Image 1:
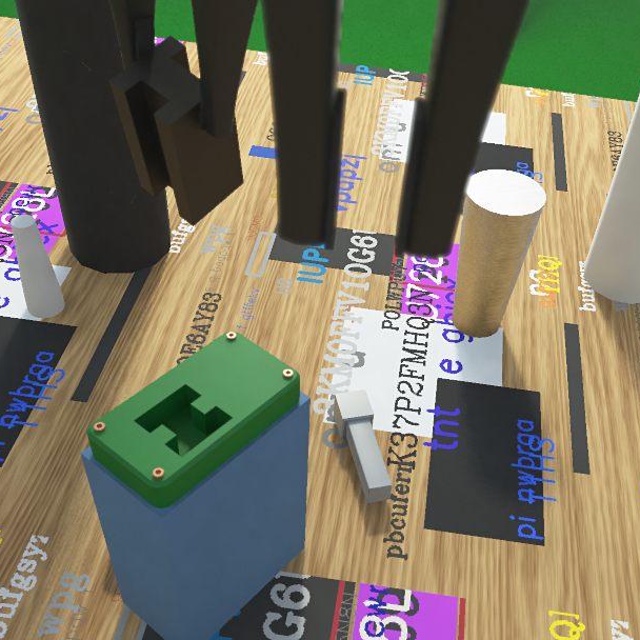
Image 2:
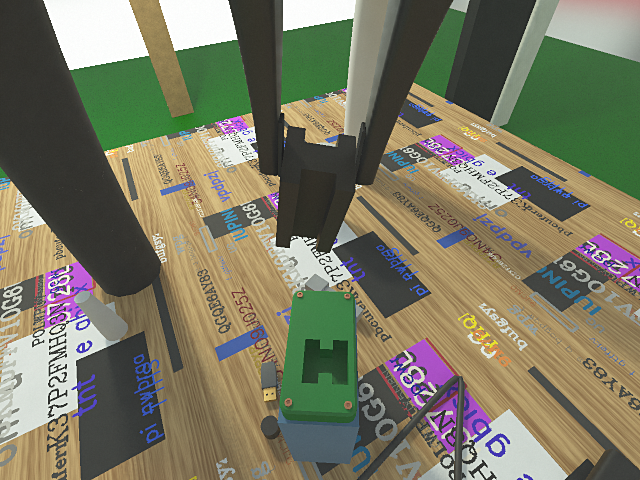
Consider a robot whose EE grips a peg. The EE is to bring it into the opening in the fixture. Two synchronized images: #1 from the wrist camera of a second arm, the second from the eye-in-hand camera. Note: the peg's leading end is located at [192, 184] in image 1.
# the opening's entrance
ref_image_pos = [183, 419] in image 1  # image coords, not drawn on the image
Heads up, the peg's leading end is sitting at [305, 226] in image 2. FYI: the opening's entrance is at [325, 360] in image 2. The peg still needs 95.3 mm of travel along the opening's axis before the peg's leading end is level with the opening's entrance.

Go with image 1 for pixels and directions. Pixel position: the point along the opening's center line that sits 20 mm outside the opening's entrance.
[179, 385]
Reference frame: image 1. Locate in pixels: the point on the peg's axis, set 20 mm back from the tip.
[184, 144]
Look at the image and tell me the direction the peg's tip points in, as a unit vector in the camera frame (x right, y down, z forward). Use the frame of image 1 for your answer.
[-0.06, 0.41, 0.91]
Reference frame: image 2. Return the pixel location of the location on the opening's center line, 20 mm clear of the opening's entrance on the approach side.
[325, 346]
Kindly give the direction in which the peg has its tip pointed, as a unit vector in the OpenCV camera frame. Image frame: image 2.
[-0.15, 0.45, 0.88]
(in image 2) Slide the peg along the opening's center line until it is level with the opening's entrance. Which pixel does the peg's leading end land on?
[312, 325]
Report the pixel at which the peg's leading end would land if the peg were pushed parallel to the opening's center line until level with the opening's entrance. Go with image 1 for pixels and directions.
[210, 376]
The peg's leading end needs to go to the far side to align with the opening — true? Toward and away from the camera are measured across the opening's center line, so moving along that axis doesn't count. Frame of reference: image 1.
No
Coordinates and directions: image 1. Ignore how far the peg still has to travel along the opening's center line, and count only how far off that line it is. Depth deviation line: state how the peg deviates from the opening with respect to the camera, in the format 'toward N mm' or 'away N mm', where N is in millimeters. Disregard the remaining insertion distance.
away 23 mm
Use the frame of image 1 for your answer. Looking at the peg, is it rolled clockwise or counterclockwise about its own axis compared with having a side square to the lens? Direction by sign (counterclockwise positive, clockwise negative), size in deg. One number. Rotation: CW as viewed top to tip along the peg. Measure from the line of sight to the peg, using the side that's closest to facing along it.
+36
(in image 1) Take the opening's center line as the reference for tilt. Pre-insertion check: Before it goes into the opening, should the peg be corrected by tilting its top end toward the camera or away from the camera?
Its top end should be tilted 18° away from the camera.
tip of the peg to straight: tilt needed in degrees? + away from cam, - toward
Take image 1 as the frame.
-18°
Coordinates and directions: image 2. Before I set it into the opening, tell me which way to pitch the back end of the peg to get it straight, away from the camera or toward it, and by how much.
Away from the camera by 16°
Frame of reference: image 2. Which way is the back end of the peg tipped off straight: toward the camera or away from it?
The back end is tipped toward the camera.
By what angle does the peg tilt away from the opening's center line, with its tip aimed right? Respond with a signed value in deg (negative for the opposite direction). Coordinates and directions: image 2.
-9
